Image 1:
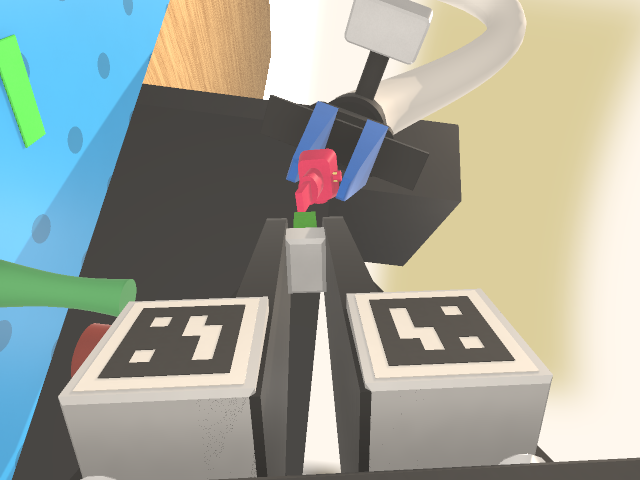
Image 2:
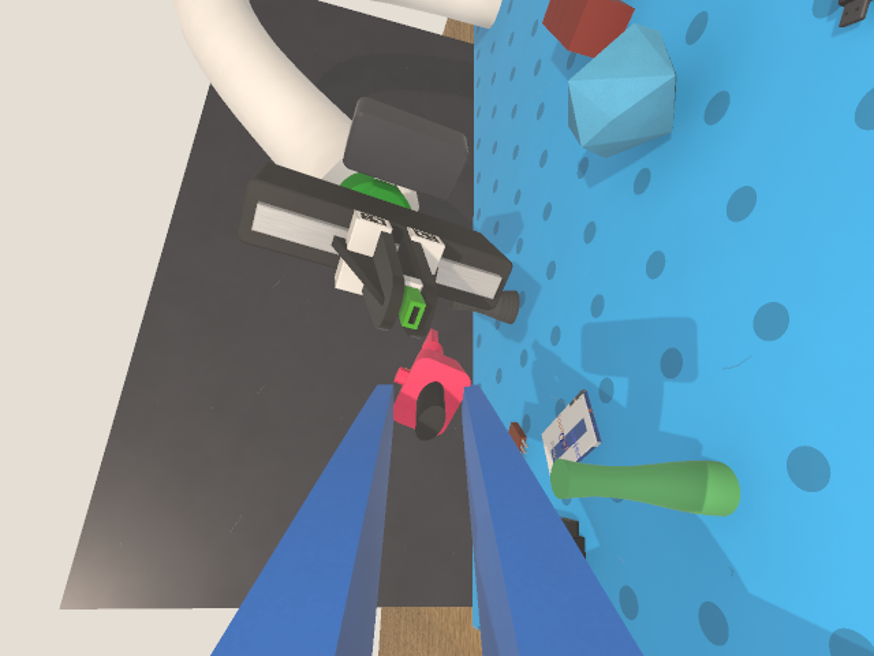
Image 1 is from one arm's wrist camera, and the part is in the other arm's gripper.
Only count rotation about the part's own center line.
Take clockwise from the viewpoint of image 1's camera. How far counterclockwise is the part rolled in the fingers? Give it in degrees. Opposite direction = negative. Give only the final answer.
25.0
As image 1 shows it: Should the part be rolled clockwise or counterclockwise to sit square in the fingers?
clockwise
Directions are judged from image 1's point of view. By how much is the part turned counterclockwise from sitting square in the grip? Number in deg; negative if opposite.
25.0
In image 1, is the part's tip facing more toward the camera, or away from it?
toward
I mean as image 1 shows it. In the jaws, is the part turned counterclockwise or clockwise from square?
counterclockwise
